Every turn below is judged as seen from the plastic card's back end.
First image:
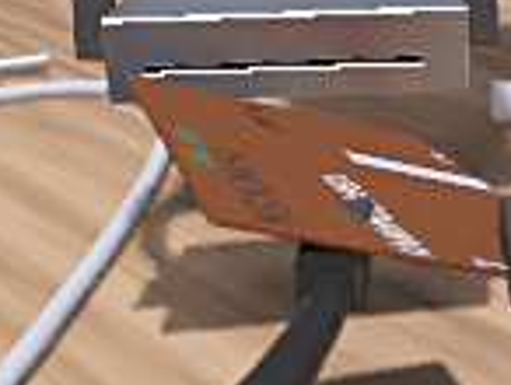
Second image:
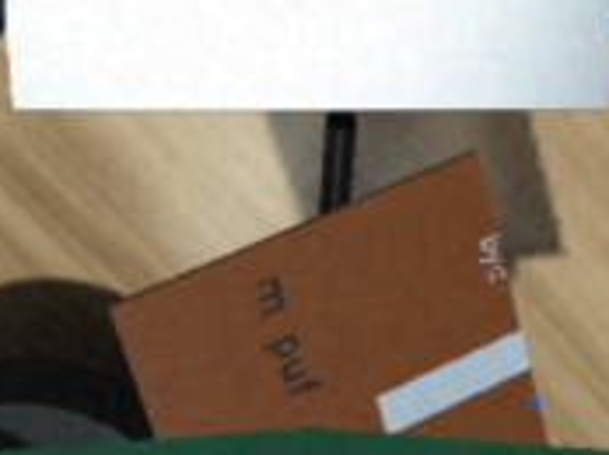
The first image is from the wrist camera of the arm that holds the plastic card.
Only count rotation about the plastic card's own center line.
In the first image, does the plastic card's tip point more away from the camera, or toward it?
away
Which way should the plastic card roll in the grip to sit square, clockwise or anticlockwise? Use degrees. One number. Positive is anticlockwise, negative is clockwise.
+17.8
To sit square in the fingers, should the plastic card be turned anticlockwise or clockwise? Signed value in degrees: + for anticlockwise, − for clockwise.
+17.8
